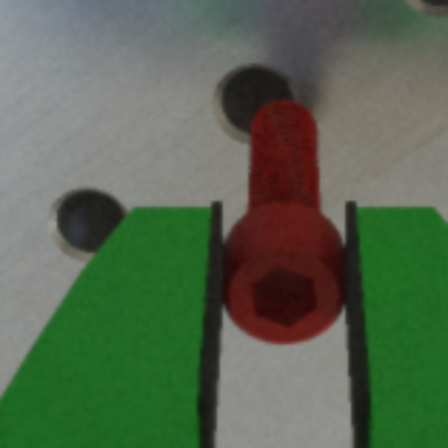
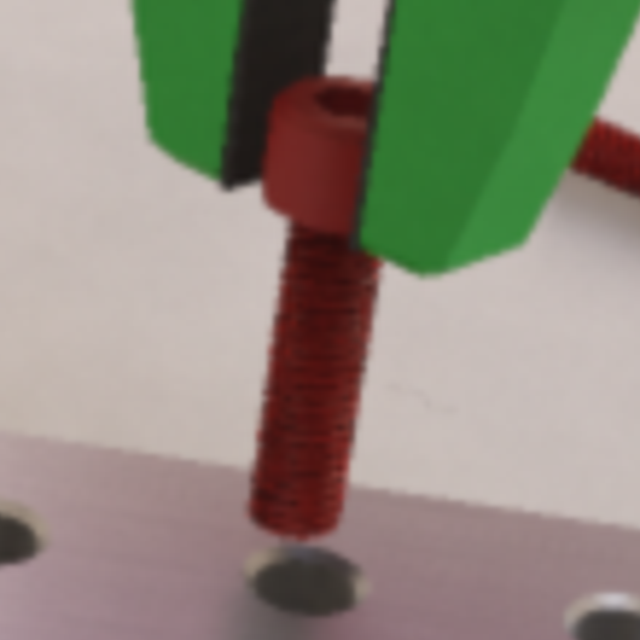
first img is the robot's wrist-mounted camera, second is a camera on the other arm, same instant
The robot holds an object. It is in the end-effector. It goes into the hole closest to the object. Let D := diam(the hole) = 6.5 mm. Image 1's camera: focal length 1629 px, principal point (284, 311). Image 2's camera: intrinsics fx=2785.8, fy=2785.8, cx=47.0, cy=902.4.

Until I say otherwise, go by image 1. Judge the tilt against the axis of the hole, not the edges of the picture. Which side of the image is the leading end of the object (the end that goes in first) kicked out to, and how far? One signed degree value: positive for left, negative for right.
3°
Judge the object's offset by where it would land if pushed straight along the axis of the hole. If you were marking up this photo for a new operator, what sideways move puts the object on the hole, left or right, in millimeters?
Left, 2.6 mm
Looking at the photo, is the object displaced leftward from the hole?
No
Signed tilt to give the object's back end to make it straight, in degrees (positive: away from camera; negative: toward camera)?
-2°
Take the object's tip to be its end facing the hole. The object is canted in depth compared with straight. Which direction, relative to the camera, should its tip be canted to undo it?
Away from the camera
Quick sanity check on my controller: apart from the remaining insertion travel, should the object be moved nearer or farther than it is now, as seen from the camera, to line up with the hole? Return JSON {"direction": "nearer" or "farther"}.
{"direction": "nearer"}
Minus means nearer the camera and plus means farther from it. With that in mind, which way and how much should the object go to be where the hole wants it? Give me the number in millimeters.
-0.6 mm
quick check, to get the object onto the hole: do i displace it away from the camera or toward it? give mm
toward the camera, 0.6 mm
